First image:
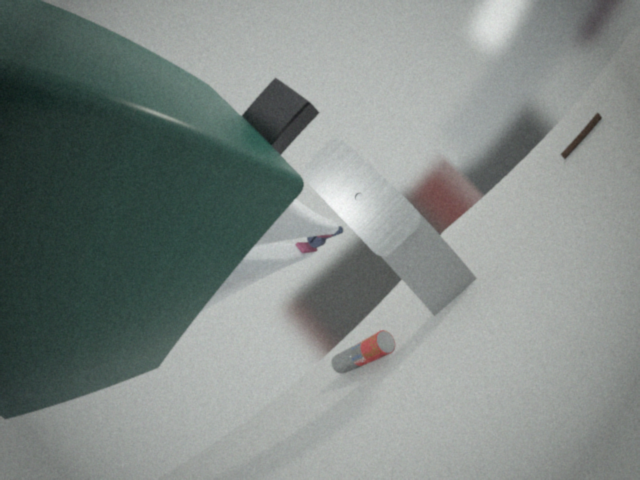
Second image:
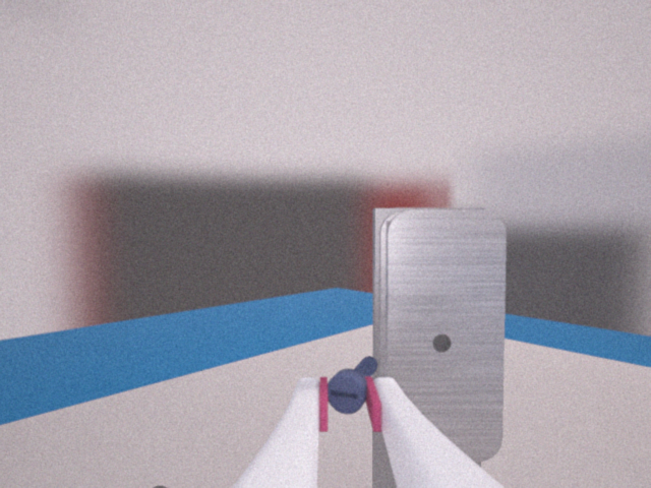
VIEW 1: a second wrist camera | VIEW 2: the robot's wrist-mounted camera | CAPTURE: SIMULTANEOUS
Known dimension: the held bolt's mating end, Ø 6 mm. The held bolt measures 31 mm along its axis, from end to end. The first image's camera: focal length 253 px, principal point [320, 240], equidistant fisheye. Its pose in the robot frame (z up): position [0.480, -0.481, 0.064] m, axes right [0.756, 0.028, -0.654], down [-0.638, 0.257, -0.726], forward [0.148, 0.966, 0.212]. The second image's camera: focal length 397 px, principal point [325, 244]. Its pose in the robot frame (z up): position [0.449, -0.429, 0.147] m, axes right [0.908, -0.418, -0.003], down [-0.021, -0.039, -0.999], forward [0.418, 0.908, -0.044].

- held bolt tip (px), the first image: [340, 229]
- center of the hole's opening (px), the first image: [359, 197]
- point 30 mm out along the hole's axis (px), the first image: [349, 190]
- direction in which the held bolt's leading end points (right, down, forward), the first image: [0.58, -0.22, 0.78]
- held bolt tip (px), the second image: [369, 364]
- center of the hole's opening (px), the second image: [441, 343]
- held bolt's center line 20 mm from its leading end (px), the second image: [355, 381]
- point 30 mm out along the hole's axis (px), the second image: [473, 374]
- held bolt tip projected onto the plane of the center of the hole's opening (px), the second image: [369, 363]
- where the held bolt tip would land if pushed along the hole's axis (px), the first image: [340, 229]

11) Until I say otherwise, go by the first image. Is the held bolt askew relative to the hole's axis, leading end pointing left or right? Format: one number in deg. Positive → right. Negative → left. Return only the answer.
16

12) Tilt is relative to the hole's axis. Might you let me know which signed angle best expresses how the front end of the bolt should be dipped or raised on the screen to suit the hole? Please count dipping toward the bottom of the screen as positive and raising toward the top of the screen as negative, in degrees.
+11°

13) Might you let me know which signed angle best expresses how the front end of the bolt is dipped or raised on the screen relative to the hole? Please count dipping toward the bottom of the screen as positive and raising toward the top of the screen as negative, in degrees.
-11°

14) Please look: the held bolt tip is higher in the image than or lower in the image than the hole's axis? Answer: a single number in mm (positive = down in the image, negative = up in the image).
22.9

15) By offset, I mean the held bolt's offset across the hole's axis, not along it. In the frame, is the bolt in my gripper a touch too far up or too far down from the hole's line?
down

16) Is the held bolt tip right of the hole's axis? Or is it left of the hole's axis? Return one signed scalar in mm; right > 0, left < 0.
-13.5
